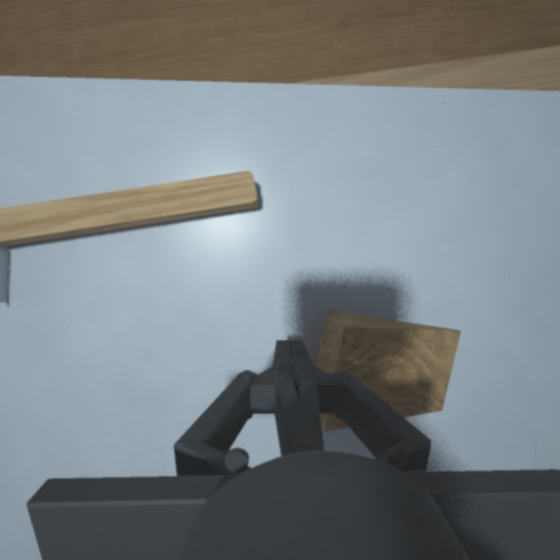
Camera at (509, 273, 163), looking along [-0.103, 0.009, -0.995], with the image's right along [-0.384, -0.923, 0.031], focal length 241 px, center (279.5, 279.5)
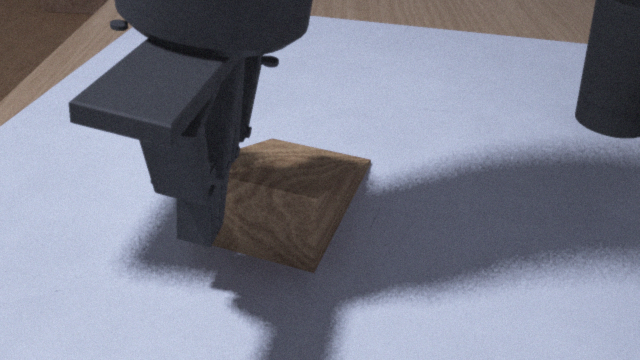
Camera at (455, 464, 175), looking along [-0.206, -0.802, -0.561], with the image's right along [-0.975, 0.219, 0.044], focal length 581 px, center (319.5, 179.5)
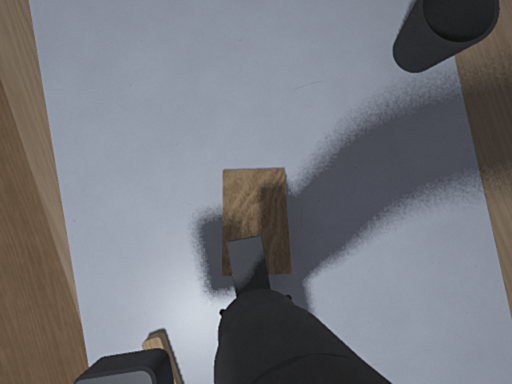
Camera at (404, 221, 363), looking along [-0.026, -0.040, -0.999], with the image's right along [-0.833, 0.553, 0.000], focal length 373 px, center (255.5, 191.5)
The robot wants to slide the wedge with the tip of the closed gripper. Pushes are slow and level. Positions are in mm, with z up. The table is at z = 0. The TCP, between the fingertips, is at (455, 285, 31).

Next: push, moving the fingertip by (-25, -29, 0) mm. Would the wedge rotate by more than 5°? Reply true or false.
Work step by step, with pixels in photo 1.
The push goes from (289, 351) to (351, 370).
In photo 1, it goes mostly right.
The center of mass is at (374, 366). Projected to the push's height, it's at (386, 380).
The push's line passes through the center of mass.
Pushing right, through the center of mass, slides it with almost no turn.
Answer: false

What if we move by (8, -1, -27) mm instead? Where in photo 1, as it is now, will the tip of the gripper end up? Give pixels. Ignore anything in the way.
(284, 324)

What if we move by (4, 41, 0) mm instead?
(219, 371)

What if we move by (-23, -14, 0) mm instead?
(327, 376)

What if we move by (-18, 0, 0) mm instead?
(301, 379)

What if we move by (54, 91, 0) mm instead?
(99, 327)

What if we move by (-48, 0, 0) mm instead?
(320, 423)
